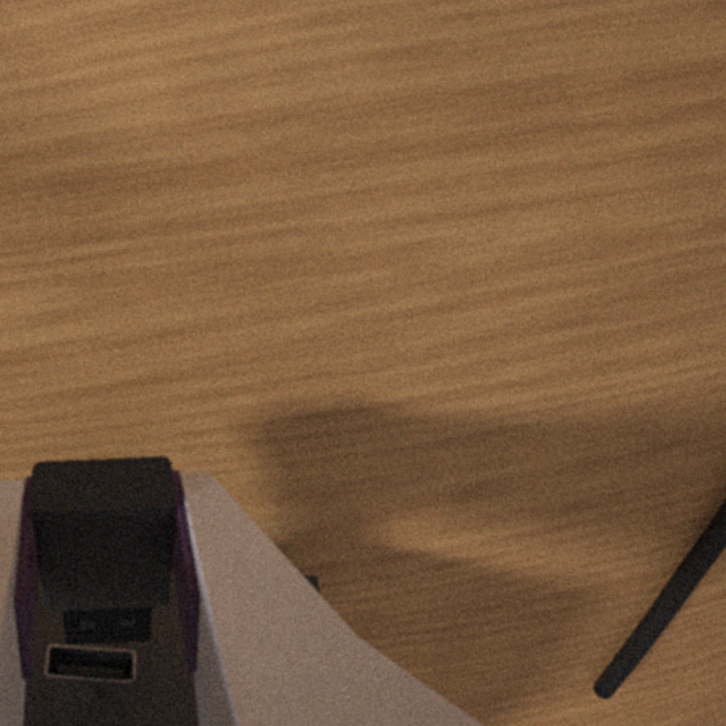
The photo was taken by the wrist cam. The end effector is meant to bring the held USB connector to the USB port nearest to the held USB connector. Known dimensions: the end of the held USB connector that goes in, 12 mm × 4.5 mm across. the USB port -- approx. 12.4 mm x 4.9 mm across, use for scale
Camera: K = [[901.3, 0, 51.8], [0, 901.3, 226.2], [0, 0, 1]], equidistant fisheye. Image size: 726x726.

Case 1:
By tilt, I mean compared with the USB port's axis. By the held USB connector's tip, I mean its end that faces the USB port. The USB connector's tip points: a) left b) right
b
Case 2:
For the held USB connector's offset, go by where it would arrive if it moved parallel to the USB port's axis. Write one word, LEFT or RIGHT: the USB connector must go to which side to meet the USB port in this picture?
LEFT
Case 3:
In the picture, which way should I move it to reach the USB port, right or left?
left
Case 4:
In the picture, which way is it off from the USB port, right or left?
right
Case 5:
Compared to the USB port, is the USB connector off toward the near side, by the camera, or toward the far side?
Toward the far side, 3 mm.
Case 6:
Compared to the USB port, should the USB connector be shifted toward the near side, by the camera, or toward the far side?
Toward the near side, 3 mm.
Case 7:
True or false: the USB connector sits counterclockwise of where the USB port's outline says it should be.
True.
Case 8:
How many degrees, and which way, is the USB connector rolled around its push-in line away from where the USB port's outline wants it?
5° counterclockwise.
